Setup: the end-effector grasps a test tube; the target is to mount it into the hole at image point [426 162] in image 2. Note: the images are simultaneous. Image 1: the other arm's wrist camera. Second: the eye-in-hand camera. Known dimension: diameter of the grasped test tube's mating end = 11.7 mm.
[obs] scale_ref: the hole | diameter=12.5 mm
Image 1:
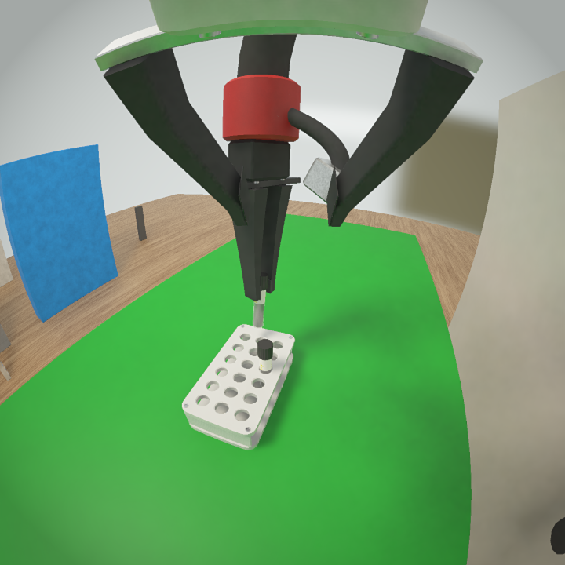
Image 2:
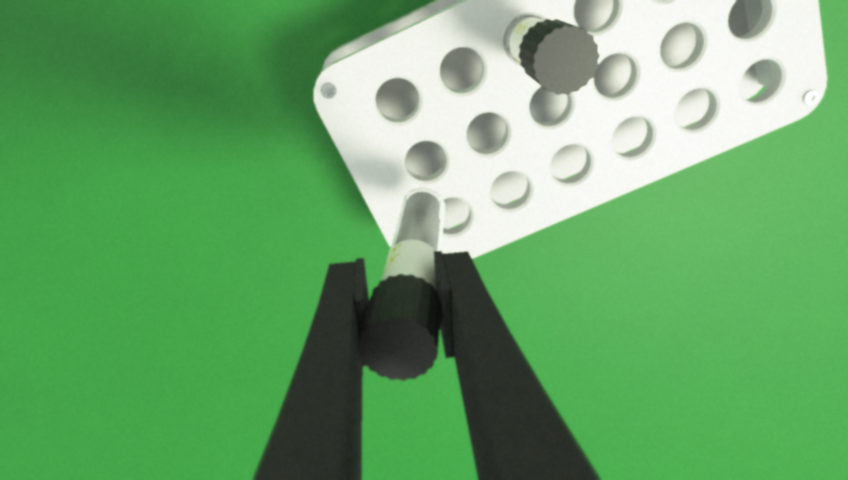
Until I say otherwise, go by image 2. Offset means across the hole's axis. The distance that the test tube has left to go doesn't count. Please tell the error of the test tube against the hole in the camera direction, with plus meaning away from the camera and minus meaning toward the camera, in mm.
+6.5 mm

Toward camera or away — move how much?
6.5 mm toward the camera.

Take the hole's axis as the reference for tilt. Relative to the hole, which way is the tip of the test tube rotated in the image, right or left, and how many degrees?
Right, 9 degrees

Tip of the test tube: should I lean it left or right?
Left.

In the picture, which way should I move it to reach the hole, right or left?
right

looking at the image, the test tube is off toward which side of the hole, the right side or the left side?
the left side
